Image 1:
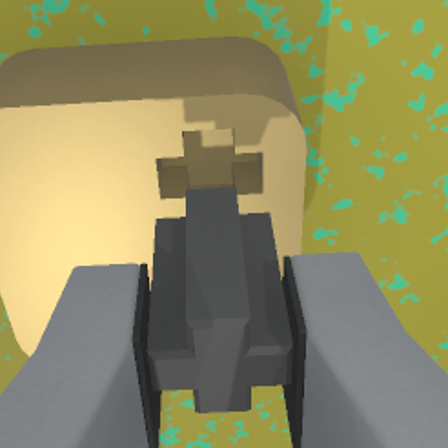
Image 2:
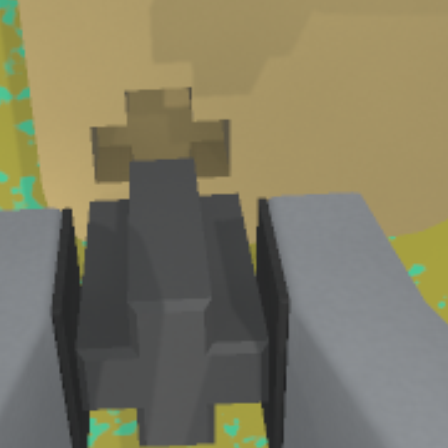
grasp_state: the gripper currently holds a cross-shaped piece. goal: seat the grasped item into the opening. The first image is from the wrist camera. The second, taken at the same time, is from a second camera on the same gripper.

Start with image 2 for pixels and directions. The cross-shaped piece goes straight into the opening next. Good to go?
Not yet. Move the cross-shaped piece 0.6 mm to the near side. Then guide it straight in.
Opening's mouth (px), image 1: x=210, y=176
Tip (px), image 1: x=213, y=231
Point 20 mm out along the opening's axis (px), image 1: x=214, y=241
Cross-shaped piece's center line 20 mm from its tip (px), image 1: x=218, y=316
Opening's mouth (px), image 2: x=161, y=152
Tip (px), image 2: x=165, y=220
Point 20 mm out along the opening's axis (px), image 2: x=165, y=224
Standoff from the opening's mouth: 18.0 mm
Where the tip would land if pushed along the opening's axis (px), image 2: x=161, y=155
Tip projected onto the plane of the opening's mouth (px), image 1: x=210, y=173
